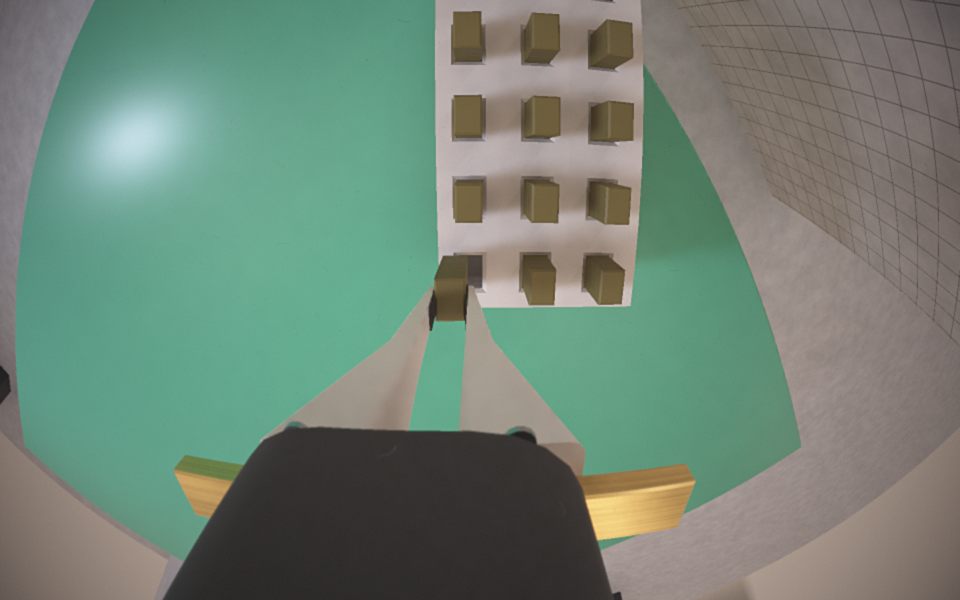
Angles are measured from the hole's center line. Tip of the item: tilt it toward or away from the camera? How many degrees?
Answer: Toward, 3°
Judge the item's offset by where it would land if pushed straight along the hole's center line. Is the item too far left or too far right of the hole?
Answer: left
